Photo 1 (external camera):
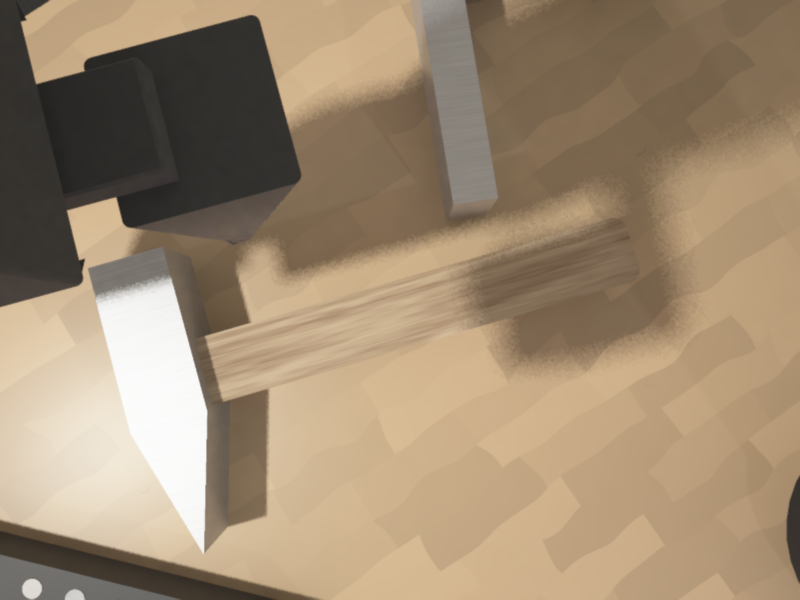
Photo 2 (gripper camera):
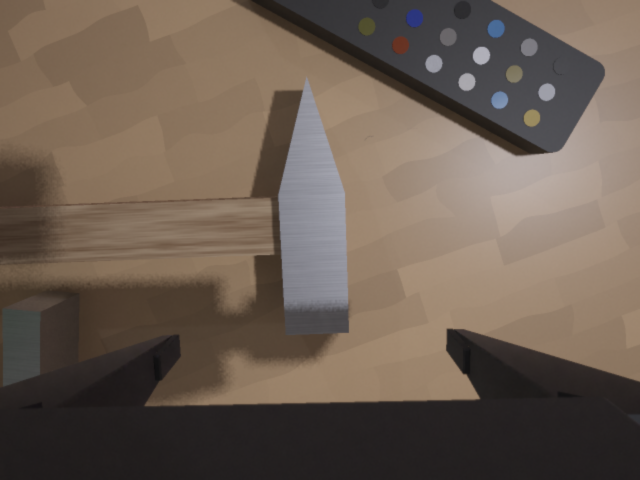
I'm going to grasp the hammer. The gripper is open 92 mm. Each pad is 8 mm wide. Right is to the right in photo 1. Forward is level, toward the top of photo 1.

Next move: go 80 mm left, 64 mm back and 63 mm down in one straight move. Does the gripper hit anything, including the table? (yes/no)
yes
